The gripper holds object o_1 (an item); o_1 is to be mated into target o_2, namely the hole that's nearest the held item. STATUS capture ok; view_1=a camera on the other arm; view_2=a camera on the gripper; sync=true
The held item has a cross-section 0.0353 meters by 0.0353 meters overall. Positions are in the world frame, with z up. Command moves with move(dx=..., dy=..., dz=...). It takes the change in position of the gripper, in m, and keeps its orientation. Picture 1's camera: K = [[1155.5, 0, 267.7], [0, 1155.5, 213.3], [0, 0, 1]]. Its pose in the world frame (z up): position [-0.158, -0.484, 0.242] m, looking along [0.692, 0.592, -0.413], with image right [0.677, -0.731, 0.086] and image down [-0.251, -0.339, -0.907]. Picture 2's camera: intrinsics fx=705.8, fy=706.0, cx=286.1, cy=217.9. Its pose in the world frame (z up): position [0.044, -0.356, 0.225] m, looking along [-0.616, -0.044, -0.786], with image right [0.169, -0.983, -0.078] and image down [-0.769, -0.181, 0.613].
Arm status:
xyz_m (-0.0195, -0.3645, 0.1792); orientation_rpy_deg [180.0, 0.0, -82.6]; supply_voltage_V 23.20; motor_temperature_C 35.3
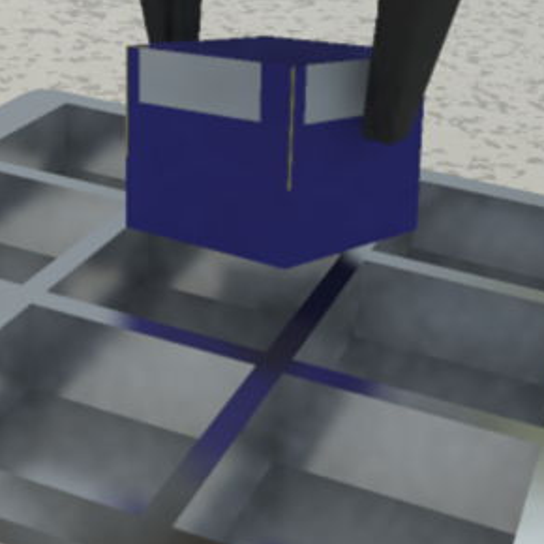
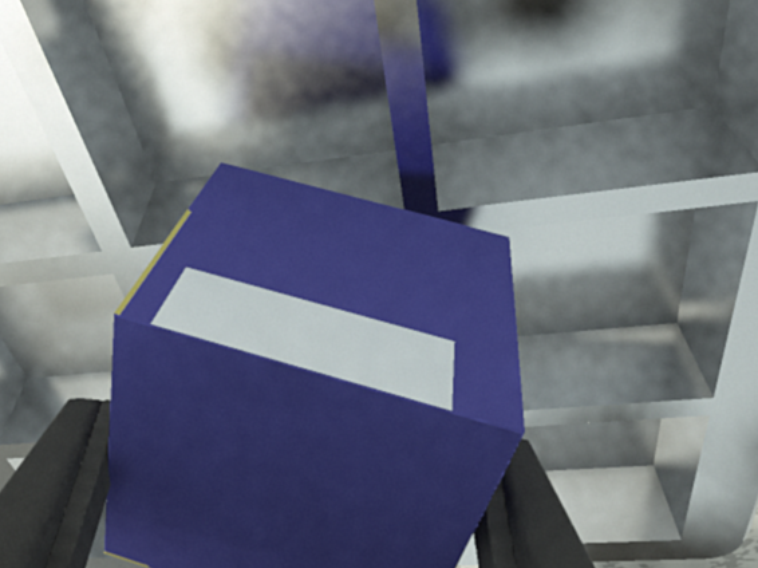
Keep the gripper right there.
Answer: move(dx=0.0000, dy=0.0000, dz=0.0000)
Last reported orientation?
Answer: [180.0, 0.0, -82.6]
